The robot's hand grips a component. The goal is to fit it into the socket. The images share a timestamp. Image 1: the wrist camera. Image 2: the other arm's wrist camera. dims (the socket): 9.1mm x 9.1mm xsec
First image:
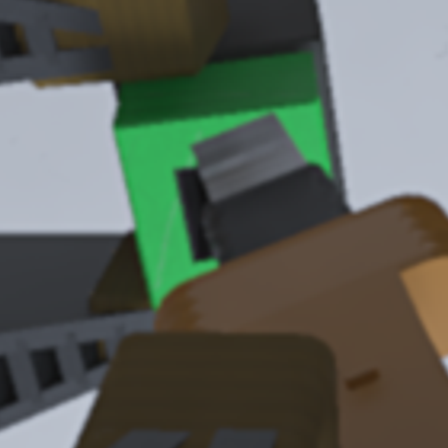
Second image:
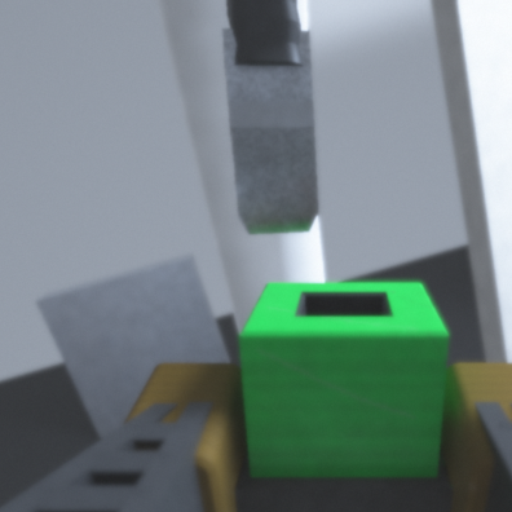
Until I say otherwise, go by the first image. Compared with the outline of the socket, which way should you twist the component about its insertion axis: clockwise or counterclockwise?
Twist it clockwise.
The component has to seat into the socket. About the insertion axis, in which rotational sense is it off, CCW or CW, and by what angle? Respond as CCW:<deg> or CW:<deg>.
CCW:12
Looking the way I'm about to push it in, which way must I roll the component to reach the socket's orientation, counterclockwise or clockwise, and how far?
Clockwise, 12°.
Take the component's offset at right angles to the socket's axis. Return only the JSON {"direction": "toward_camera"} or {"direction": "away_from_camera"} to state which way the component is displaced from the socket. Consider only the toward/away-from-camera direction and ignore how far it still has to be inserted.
{"direction": "toward_camera"}
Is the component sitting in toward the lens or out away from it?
in
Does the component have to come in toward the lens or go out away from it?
out
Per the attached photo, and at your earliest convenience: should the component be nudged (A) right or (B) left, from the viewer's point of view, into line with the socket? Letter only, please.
B
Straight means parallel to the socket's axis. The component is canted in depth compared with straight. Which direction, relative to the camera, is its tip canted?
Away from the camera
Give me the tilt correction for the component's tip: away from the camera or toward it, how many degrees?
Toward the camera, 4°
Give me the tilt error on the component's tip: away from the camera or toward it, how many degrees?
Away from the camera, 4°
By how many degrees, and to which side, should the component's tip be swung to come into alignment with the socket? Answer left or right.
8 degrees, right
